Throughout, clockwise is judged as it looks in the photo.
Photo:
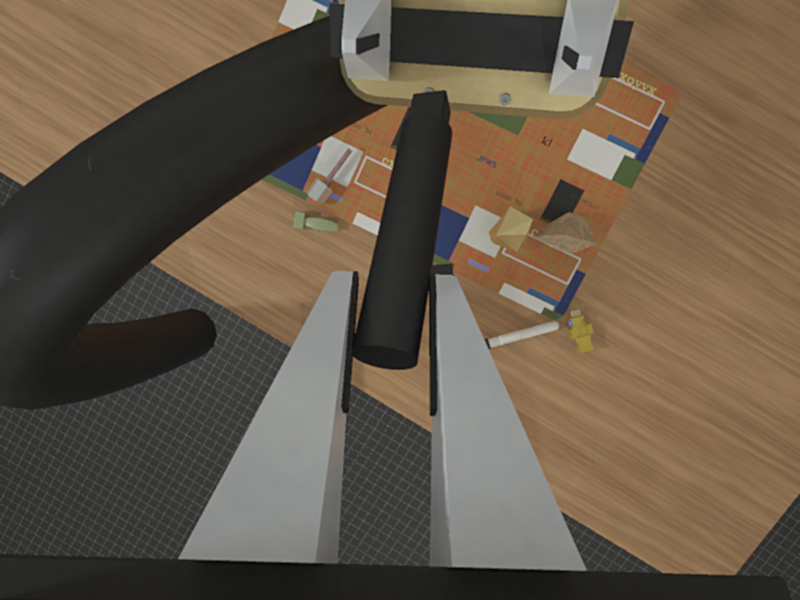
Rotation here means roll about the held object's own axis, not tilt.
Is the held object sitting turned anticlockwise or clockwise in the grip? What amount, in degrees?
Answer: 17 degrees anticlockwise
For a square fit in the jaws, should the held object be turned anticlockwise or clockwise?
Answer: clockwise
